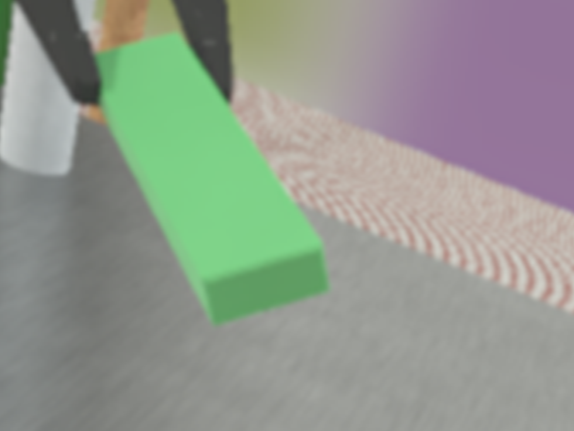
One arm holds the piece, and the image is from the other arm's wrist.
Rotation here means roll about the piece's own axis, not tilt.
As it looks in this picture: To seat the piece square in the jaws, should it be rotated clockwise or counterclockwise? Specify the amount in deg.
Clockwise, 17°
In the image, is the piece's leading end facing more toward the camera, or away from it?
Toward
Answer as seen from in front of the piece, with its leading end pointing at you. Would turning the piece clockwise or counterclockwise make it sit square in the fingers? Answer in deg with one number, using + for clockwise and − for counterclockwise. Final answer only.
+17
